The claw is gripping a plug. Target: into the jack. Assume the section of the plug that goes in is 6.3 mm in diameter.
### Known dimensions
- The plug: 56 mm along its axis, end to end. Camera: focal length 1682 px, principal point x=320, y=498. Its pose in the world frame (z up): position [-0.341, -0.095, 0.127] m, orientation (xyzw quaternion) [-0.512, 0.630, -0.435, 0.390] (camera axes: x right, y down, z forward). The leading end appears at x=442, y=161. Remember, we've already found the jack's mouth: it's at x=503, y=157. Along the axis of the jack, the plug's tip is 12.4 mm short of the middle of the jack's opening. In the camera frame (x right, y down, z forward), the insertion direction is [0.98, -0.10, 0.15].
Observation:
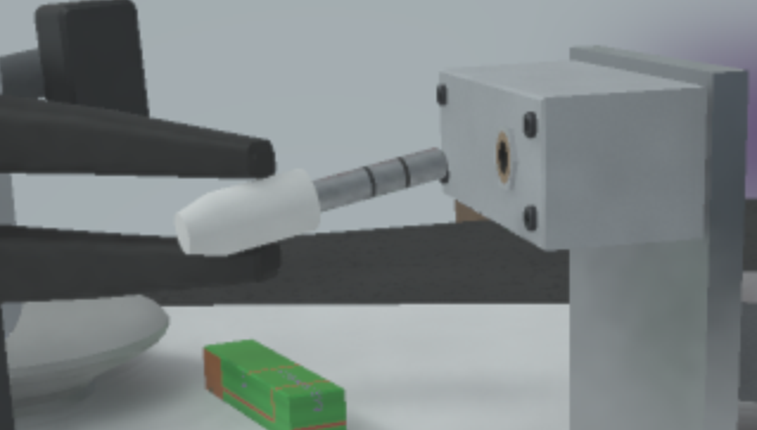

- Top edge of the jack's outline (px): x=502, y=140
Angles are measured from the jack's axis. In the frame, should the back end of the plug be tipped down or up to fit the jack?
up
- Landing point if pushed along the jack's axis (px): x=503, y=157
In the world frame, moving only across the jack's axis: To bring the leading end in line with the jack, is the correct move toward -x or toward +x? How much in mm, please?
-x, 0.1 mm
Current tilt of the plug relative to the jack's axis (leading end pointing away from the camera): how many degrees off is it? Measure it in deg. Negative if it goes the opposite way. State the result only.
12
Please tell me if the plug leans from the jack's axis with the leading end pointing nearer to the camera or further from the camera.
Further
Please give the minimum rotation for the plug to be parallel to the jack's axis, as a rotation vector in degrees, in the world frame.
[9, 0, -13]
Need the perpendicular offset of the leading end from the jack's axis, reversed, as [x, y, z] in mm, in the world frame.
[-0.1, 0.0, 0.0]
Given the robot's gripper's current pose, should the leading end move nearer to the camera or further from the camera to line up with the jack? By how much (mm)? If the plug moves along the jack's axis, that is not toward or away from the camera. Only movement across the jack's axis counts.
Nearer, 0.1 mm
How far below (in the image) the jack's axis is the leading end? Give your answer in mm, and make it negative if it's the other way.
0.0
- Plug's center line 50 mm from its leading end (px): x=212, y=225
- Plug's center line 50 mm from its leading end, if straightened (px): x=194, y=179
